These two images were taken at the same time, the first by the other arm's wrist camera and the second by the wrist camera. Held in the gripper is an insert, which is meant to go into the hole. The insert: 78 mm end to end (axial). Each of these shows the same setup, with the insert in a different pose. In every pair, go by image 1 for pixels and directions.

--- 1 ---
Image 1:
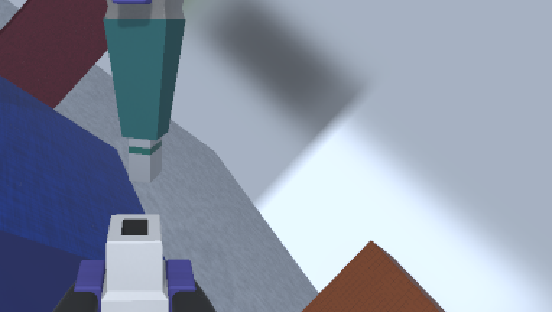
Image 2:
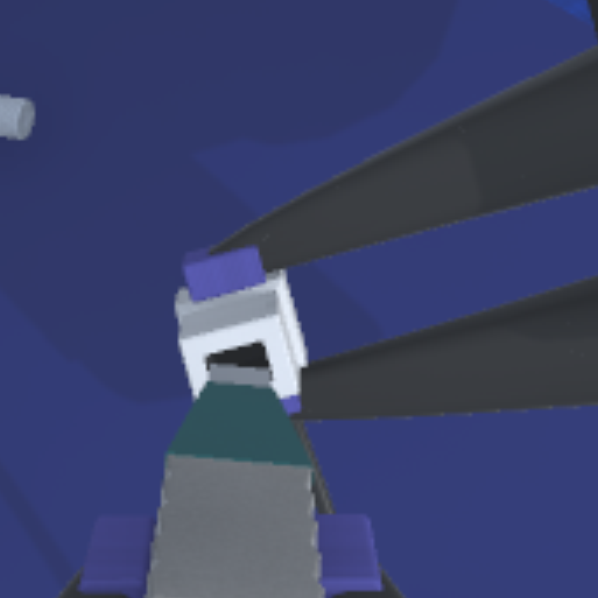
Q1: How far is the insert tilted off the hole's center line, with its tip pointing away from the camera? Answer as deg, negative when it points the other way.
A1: +1
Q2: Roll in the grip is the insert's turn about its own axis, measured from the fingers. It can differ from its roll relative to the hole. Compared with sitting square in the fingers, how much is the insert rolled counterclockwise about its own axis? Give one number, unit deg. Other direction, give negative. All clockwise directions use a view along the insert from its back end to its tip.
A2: -5
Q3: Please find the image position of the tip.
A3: [145, 176]

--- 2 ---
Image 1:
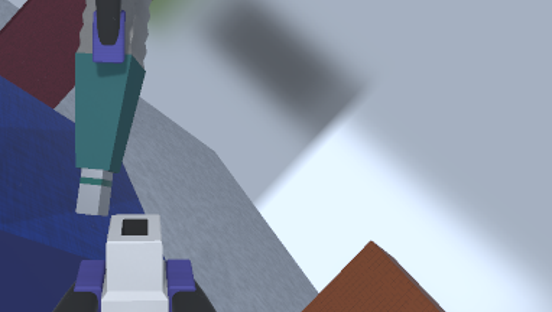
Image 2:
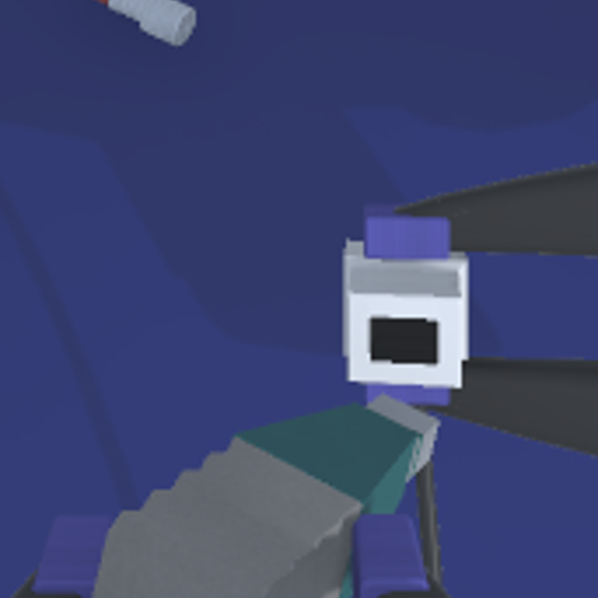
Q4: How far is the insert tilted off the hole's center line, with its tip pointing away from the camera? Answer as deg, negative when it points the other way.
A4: -20
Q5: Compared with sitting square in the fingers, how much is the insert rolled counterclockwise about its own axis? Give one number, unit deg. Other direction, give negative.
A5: -16
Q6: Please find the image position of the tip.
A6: [92, 214]

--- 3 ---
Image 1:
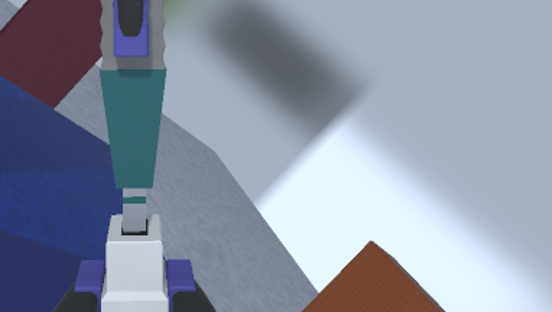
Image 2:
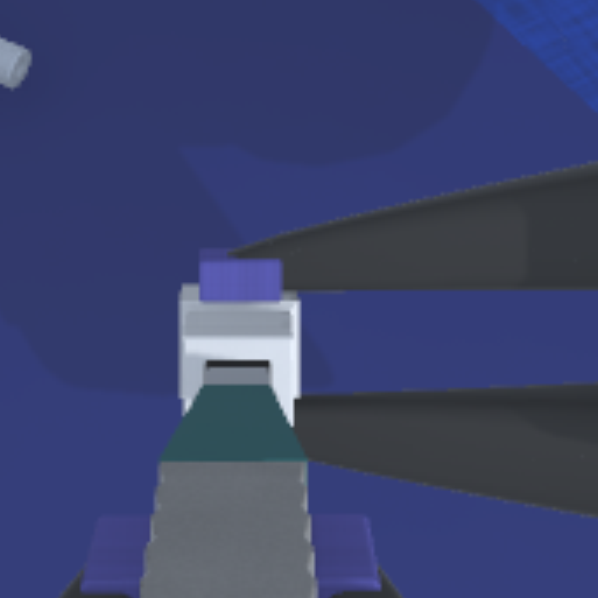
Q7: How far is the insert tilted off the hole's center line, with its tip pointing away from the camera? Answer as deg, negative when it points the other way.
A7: 0
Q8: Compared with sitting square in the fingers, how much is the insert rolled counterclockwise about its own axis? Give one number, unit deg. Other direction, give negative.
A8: 0
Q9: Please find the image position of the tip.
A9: [134, 224]

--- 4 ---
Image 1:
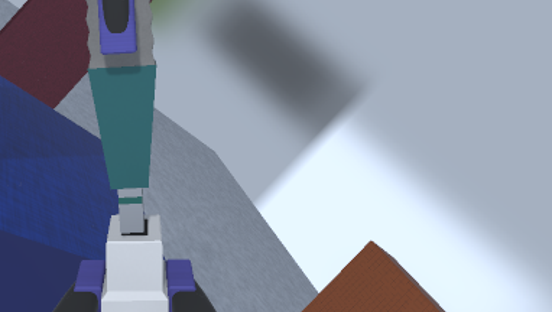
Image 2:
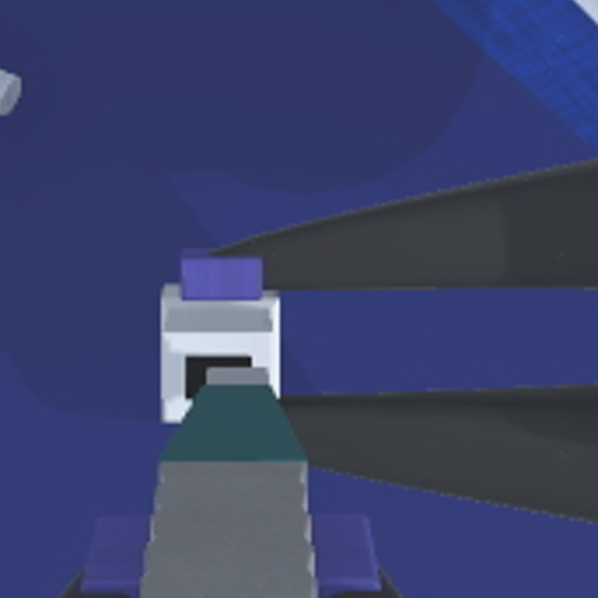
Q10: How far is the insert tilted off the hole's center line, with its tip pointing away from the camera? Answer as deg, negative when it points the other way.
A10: 0
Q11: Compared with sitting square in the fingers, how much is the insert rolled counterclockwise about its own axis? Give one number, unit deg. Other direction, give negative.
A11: 0
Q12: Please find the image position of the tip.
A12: [132, 225]

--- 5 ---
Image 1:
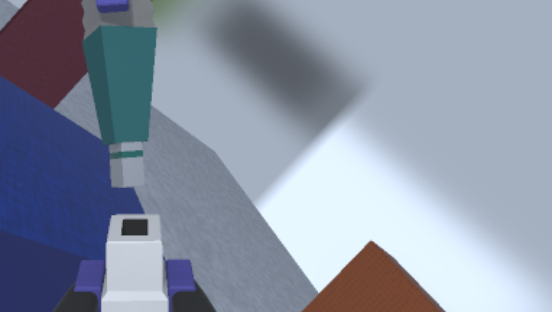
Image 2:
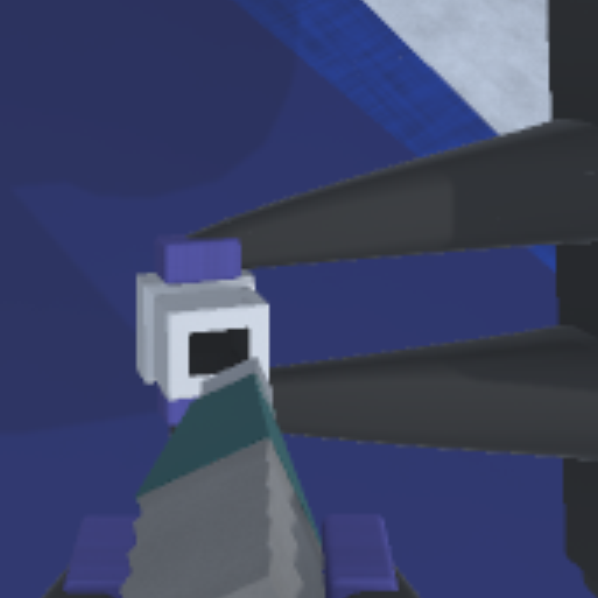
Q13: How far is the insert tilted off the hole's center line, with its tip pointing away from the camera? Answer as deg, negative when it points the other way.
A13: -16
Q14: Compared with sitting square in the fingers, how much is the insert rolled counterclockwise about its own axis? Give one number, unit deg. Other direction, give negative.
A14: +25
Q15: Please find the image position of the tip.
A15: [127, 186]
